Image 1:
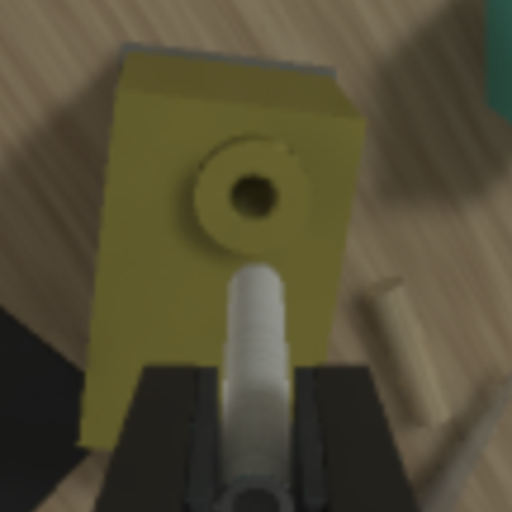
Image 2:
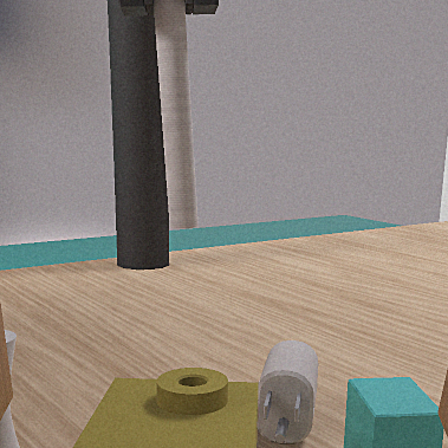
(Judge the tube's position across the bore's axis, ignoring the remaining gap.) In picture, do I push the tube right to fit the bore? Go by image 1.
Yes
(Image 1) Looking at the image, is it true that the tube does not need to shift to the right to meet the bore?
No
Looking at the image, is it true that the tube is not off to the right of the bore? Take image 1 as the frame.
Yes
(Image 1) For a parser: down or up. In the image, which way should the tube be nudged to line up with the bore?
up
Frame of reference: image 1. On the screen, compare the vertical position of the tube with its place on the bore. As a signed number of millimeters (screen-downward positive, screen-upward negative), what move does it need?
-2.2 mm
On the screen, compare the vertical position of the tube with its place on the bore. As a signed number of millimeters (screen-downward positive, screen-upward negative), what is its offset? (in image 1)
+2.2 mm
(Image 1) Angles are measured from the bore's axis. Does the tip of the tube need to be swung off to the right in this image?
No.
